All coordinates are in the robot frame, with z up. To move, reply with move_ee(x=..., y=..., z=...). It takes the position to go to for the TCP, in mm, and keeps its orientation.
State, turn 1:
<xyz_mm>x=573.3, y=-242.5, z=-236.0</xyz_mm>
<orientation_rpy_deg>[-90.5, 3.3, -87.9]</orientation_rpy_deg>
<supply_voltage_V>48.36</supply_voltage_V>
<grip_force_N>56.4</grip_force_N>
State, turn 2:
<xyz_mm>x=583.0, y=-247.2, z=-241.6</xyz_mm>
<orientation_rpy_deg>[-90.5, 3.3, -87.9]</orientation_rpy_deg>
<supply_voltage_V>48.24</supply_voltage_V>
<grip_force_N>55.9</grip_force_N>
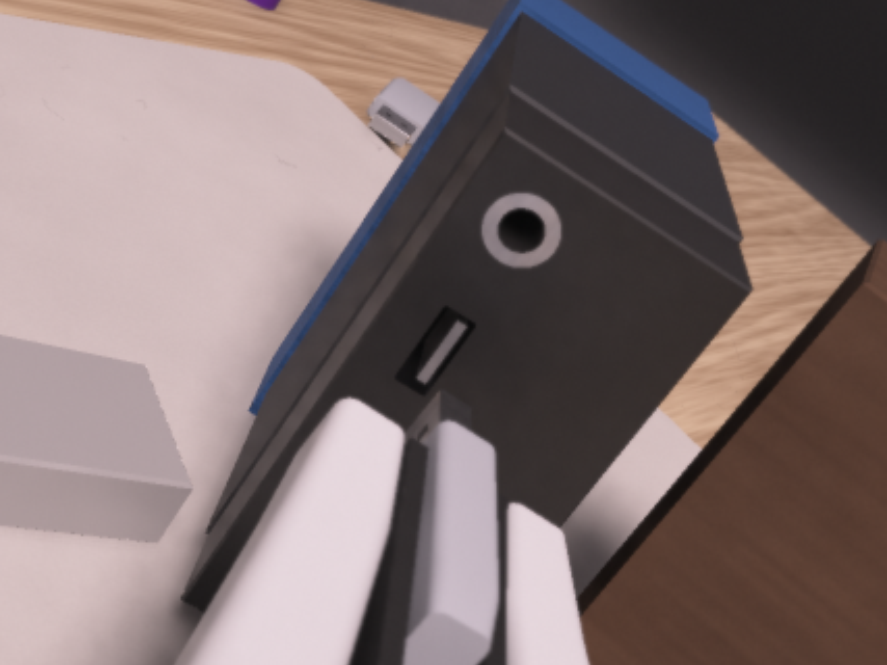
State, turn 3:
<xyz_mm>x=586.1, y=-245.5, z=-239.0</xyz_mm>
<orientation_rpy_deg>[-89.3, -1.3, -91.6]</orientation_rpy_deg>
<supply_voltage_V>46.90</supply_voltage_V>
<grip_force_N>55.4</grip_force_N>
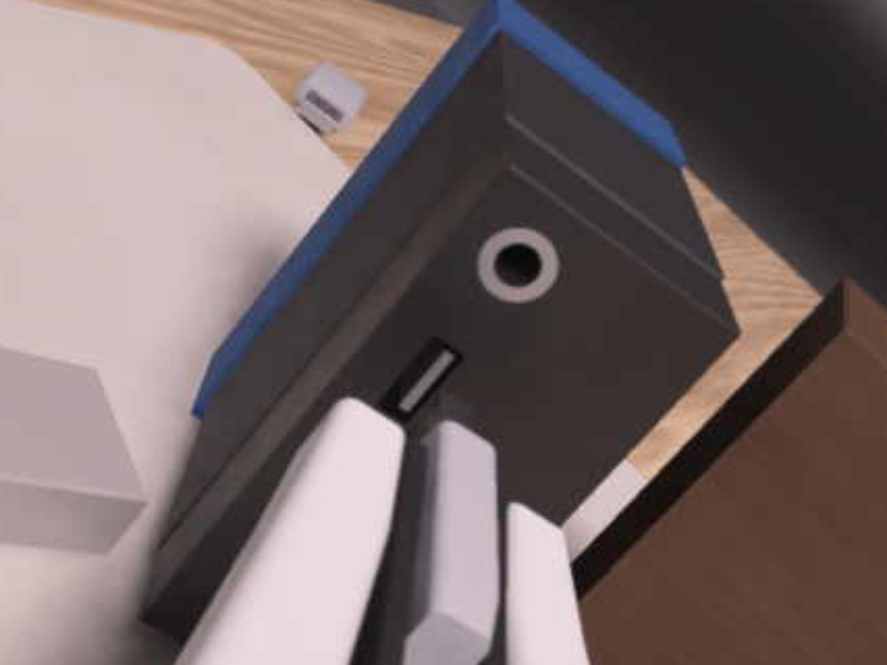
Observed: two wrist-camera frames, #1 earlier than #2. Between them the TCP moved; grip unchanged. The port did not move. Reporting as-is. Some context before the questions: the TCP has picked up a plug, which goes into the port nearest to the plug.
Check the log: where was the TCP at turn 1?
x=573.3, y=-242.5, z=-236.0

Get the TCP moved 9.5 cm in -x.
move_ee(x=491.1, y=-245.5, z=-239.0)
